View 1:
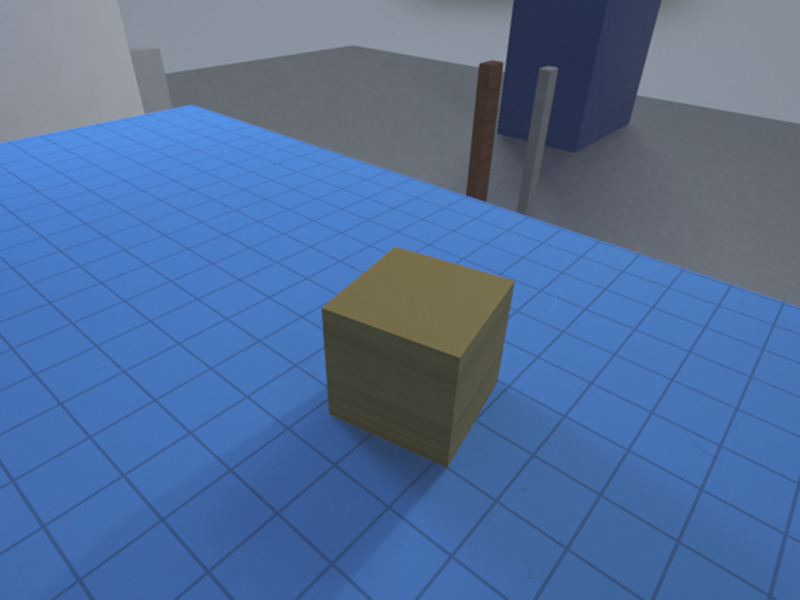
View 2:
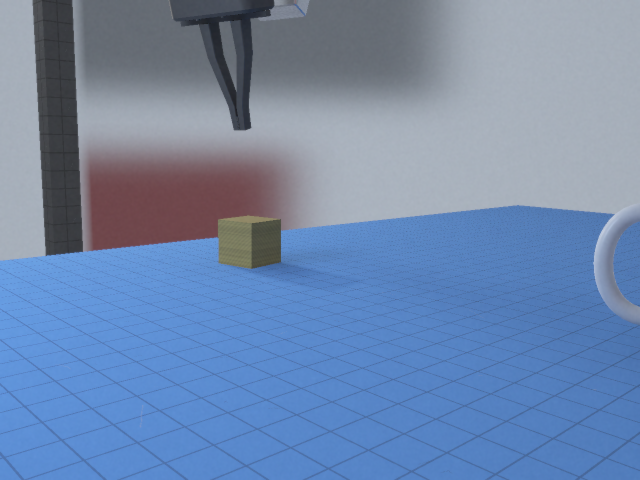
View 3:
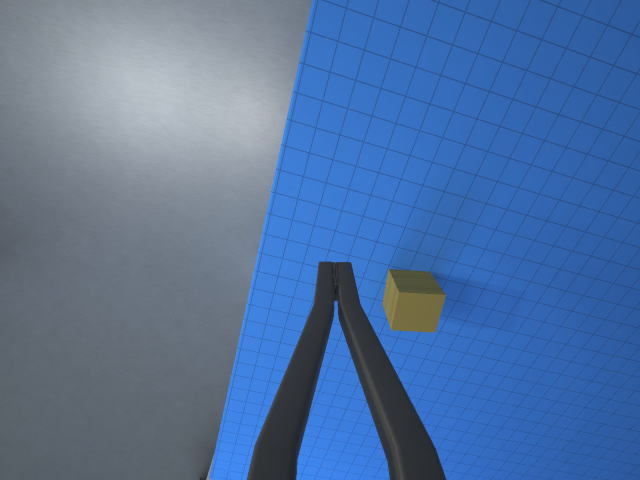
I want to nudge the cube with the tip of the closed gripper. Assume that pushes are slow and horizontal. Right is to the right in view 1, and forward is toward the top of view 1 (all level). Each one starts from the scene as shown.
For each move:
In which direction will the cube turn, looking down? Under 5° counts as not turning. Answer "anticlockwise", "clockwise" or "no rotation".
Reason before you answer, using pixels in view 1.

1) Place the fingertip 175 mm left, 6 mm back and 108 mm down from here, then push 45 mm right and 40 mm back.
Center of mass: [419, 349]
Path: [257, 295] to [379, 372]
Looking along the push, its line passes 16 mm right of the center of mass.
Pushing on the right turns it counterclockwise.
Answer: anticlockwise

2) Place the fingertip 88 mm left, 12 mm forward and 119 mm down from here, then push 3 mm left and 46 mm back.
Center of mass: [419, 349]
Path: [488, 298] to [497, 375]
Looking along the push, its line passes 26 mm left of the center of mass.
Pushing on the left turns it clockwise.
Answer: clockwise

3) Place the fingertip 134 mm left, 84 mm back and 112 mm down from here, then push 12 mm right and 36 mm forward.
Center of mass: [419, 349]
Path: [357, 492] to [407, 390]
Looking along the push, its line passes 1 mm right of the center of mass.
That leaves almost no lever to turn it.
Answer: no rotation

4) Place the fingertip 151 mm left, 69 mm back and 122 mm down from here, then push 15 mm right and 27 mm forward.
Center of mass: [419, 349]
Path: [299, 467] to [360, 398]
Looking along the push, its line passes 13 mm left of the center of mass.
Pushing on the left turns it clockwise.
Answer: clockwise
